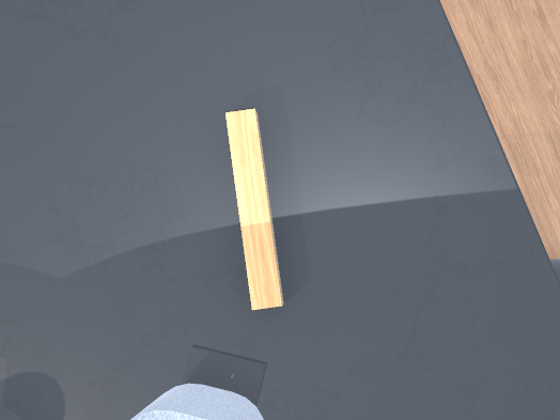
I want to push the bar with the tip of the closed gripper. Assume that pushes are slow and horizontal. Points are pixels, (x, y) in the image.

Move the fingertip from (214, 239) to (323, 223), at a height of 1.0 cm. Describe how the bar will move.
It slides, and turns counterclockwise by about 50° (seen from above).
